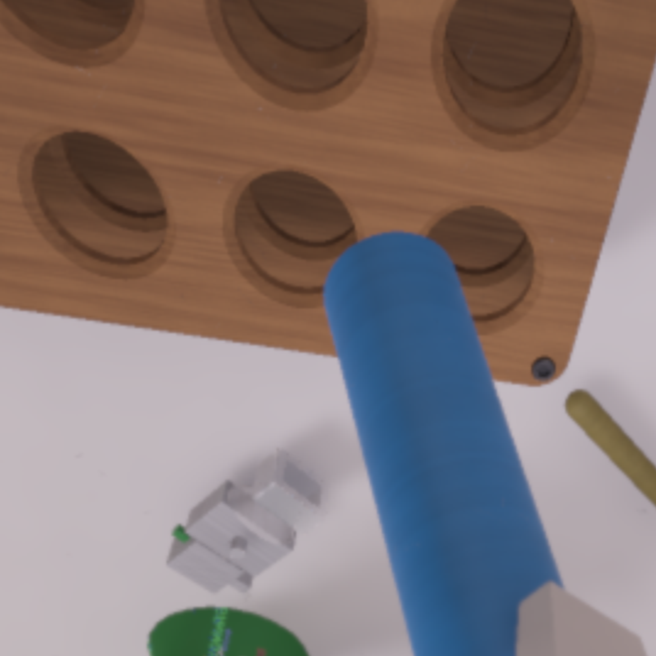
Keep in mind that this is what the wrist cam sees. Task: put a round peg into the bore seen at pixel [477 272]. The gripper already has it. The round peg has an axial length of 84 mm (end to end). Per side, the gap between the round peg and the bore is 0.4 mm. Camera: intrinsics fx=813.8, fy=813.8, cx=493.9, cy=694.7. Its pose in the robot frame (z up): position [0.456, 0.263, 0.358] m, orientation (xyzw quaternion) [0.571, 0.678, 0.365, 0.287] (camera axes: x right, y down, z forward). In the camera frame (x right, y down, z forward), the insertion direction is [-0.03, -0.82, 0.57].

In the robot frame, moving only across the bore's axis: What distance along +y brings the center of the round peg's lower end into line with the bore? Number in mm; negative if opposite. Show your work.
Move right ≈ 16.0 mm, along [-0.10, 0.99, 0.00]
Move to the far side ≈ 11.4 mm, along [0.99, 0.10, 0.00]
y: 16.0 × 0.99 + 11.4 × 0.1 = 17.0 mm
=> 17.0
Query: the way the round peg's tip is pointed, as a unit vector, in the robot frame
[-0.16, -0.27, -0.95]
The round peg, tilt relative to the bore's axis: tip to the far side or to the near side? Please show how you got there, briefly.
If it were straight, the round peg would be seen about 29° from end-on
It's seen about 41° from end-on
Its tail end leans 41 - 29 = 12° to the far side, so its tip points to the near side
=> near side
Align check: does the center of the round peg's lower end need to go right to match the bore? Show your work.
Tip at (389, 285), bore at (477, 272)
Gap along the axis ≈ 27.8 mm
Pushed straight in, it lands at (396, 206)
Its miss has a component of 82.8 px left
Scale that way ≈ 5.17 px/mm
Offset = 82.8 / 5.17 = 16.0 mm
=> yes
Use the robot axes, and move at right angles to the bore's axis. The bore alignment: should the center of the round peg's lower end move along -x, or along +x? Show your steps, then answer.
Move right ≈ 16.0 mm, along [-0.10, 0.99, 0.00]
Move to the far side ≈ 11.4 mm, along [0.99, 0.10, 0.00]
x: 16.0 × -0.1 + 11.4 × 0.99 = 9.7 mm
=> +x
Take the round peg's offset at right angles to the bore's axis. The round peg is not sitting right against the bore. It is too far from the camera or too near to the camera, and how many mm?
Too near to the camera, by 11.4 mm.
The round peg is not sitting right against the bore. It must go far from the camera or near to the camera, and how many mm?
Far from the camera, by 11.4 mm.
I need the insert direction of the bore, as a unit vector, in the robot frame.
[0.00, 0.00, -1.00]
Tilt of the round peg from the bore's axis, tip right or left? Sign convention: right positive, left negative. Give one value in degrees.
-14
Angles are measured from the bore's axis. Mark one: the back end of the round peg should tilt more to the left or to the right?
left
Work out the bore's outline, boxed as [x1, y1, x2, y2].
[418, 210, 535, 327]
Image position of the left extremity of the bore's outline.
(418, 268)
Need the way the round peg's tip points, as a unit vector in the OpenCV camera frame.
[-0.26, -0.89, 0.37]
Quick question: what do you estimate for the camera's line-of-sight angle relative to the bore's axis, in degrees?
28°
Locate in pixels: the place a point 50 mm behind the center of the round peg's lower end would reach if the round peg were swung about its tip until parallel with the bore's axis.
(371, 486)
